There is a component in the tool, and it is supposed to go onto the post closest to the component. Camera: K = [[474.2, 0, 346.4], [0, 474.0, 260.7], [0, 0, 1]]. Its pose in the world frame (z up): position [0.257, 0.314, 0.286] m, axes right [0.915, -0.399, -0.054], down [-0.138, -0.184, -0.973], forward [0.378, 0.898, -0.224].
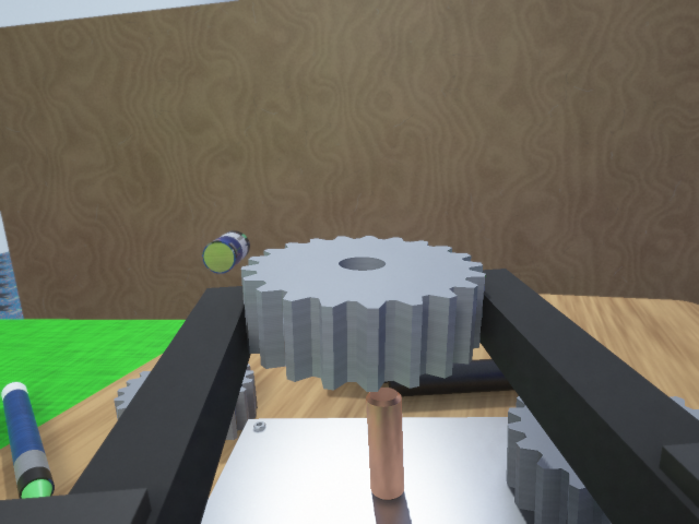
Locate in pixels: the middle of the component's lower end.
(361, 329)
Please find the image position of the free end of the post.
(383, 394)
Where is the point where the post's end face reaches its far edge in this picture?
(383, 387)
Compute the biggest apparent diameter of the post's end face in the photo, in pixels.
28 px
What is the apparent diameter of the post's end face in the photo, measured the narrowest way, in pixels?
14 px
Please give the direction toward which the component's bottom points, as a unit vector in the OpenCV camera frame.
[0.01, 0.96, 0.28]
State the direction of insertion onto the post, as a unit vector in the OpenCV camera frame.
[0.05, 0.97, 0.22]
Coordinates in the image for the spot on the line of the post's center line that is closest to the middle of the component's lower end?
(380, 328)
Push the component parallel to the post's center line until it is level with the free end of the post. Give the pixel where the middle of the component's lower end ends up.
(365, 395)
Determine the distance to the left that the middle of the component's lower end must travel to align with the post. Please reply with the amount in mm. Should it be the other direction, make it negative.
-5
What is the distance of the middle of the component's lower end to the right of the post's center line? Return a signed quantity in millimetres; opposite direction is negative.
-5
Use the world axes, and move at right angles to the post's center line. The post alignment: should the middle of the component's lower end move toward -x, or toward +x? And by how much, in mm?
+x, 4 mm
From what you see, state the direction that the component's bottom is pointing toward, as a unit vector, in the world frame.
[-0.02, 0.08, -1.00]
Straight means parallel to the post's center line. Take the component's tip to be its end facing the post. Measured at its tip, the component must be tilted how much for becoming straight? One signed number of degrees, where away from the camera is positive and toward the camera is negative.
-3°
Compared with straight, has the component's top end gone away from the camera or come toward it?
Toward
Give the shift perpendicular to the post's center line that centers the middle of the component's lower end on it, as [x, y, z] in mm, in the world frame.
[4.5, -1.6, 0.0]
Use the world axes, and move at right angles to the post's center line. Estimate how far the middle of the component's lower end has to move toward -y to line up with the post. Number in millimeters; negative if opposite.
2
